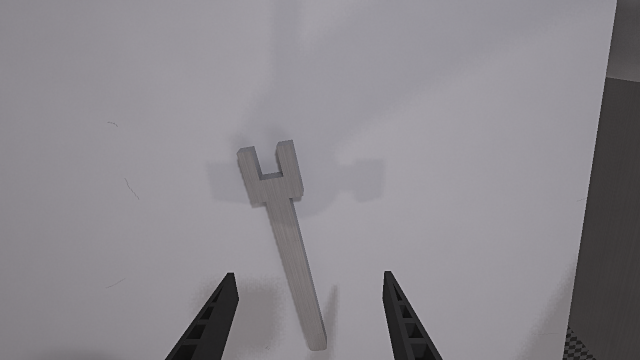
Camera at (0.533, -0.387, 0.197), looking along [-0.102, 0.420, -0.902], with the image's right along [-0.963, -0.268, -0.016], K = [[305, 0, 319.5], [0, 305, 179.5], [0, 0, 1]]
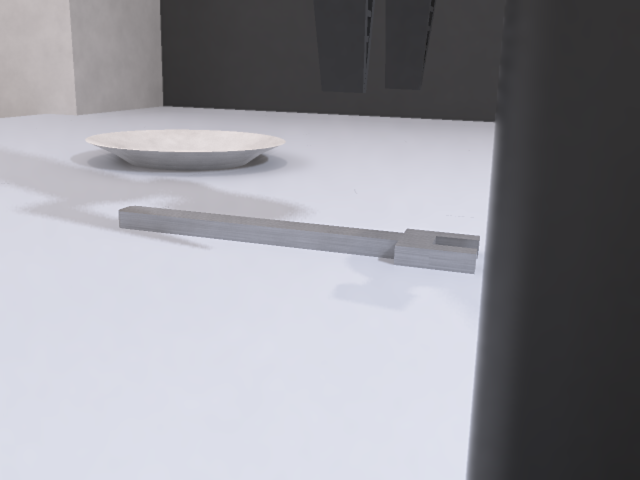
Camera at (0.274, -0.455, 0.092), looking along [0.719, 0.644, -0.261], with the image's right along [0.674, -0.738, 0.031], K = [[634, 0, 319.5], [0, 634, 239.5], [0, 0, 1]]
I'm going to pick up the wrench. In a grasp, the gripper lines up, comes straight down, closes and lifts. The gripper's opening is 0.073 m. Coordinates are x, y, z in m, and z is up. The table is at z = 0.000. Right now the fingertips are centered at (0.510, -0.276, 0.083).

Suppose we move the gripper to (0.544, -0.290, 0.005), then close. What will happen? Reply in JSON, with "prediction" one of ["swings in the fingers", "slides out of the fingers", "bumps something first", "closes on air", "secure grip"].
{"prediction": "swings in the fingers"}
